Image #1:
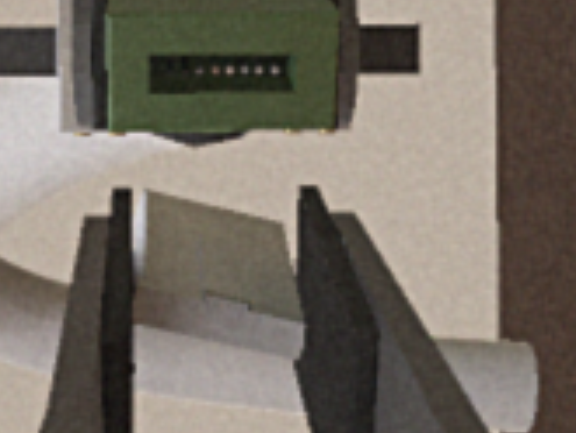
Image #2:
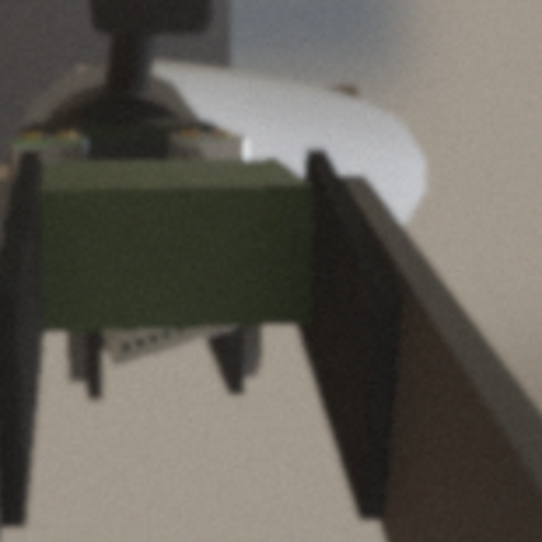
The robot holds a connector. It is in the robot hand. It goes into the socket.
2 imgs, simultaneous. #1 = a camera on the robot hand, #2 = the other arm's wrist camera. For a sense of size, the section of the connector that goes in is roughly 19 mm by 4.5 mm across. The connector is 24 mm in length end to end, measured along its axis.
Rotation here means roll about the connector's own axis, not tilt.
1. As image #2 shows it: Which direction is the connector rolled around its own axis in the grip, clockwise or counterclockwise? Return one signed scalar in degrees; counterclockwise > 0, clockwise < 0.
16
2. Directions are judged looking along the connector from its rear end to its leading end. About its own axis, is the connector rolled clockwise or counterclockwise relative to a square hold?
clockwise
